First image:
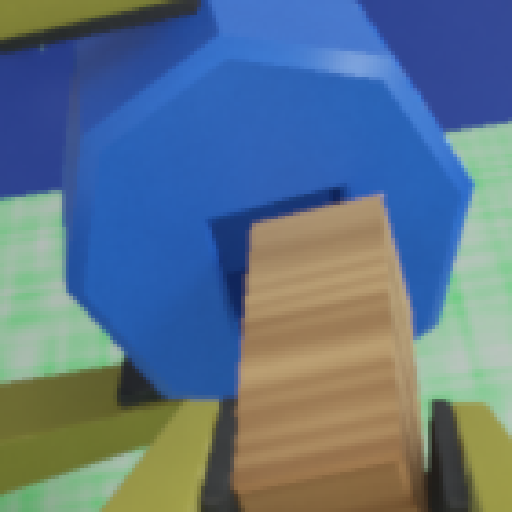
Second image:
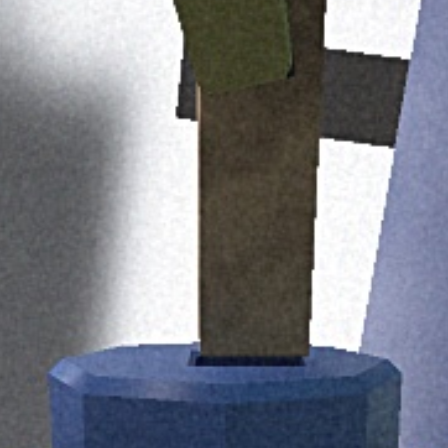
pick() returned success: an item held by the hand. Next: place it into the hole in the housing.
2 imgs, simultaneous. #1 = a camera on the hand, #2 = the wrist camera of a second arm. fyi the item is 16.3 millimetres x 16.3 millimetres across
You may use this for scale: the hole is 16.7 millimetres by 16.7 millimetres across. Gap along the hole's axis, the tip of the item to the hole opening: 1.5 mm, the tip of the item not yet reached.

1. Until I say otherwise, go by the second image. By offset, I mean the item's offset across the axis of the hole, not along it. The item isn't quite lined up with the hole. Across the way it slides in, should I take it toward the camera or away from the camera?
toward
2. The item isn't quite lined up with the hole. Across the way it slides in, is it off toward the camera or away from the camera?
away
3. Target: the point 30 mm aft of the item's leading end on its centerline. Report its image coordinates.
(255, 139)
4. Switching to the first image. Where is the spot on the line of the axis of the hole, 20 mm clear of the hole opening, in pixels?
(315, 344)
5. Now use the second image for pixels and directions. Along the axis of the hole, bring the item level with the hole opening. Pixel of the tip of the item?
(250, 353)
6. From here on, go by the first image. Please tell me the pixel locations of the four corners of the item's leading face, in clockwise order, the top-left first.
(258, 225), (377, 197), (404, 301), (290, 326)
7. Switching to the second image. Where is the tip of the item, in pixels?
(250, 343)
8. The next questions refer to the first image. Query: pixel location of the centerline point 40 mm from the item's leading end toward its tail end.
(335, 452)
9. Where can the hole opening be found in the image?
(290, 267)
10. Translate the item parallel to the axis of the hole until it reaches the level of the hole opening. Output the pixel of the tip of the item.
(330, 258)
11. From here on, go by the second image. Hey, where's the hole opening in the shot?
(250, 357)
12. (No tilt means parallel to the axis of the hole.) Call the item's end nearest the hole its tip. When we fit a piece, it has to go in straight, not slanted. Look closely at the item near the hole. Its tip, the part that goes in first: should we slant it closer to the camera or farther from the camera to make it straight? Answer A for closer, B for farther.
A
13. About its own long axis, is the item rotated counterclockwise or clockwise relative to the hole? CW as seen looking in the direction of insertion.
Counterclockwise
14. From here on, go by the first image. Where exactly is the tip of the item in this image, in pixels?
(332, 264)
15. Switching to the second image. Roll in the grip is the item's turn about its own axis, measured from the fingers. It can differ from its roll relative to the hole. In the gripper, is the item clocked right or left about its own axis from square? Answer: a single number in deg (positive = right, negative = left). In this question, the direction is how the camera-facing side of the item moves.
15
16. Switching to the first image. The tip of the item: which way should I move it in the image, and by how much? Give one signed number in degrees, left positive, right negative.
10°
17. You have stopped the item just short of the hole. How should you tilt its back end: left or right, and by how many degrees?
Right, 10°
